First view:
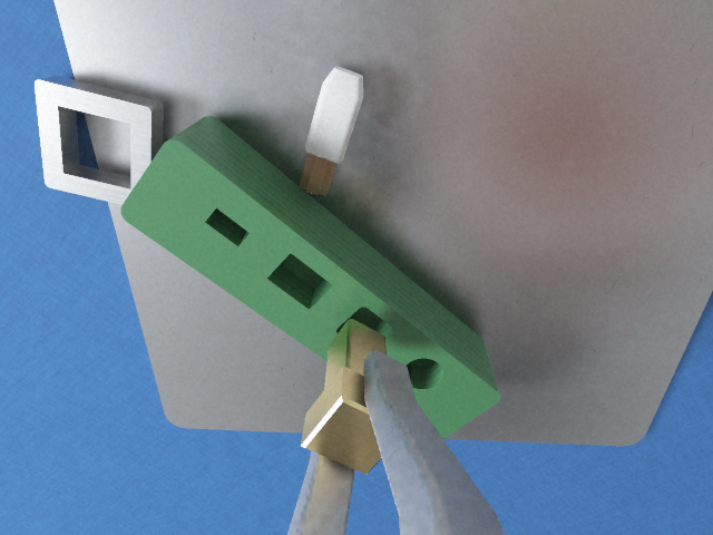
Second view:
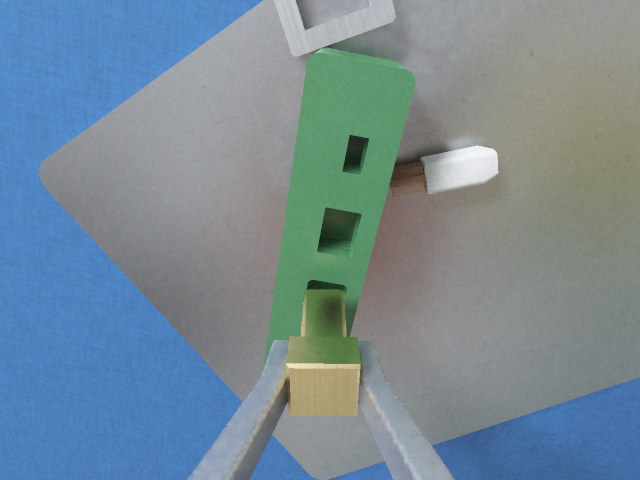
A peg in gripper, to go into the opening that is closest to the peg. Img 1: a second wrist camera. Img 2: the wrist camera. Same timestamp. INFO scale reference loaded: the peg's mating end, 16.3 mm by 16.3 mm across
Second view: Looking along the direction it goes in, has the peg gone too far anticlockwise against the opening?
Yes
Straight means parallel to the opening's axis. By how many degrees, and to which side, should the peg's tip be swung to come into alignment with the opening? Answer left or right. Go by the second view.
3 degrees, right
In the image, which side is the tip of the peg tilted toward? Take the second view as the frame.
Left
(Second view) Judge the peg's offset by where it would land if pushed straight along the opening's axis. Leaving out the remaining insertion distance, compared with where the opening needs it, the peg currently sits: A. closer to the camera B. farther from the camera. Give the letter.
A
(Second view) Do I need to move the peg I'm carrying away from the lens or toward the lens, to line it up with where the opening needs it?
I need to move it away from the lens.
